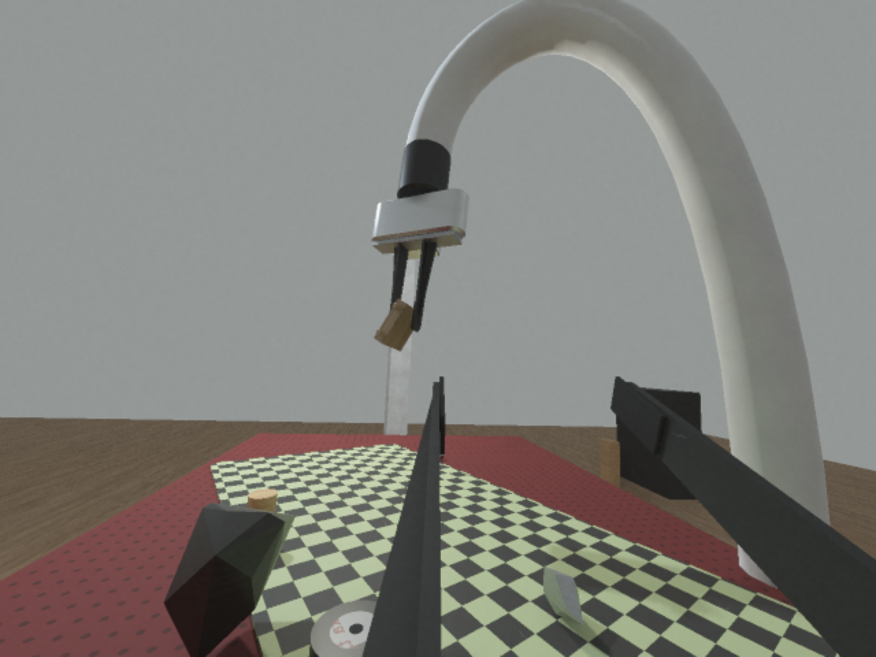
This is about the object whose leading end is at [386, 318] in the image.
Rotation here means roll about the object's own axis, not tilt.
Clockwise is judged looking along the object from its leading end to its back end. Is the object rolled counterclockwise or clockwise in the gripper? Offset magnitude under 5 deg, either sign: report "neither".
clockwise
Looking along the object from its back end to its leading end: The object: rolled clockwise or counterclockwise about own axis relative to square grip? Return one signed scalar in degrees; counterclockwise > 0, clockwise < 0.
+28
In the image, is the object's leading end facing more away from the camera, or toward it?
toward
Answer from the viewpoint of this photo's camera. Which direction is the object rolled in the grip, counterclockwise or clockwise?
clockwise
